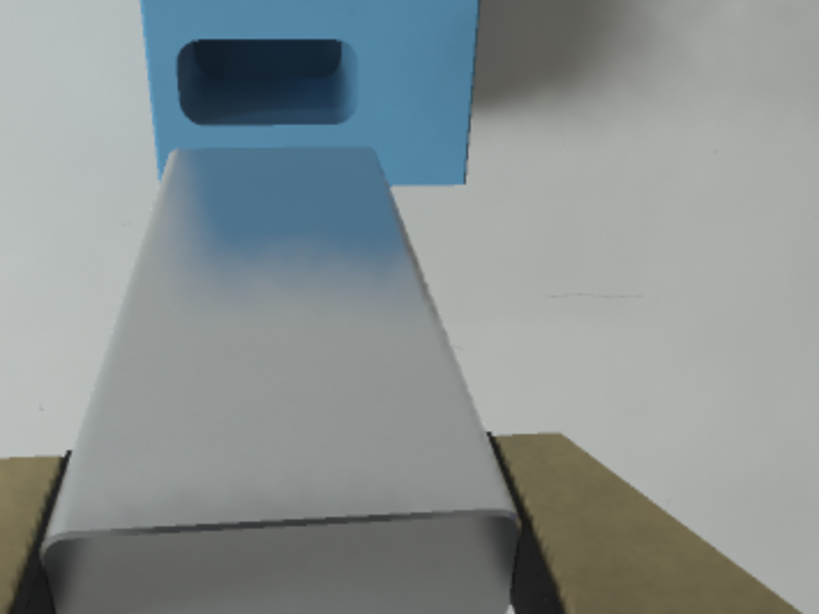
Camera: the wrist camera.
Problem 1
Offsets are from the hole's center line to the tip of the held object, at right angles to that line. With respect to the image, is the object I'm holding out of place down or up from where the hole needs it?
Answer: down

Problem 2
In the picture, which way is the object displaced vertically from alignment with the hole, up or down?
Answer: Down

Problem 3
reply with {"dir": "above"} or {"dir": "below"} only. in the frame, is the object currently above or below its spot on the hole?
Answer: {"dir": "below"}
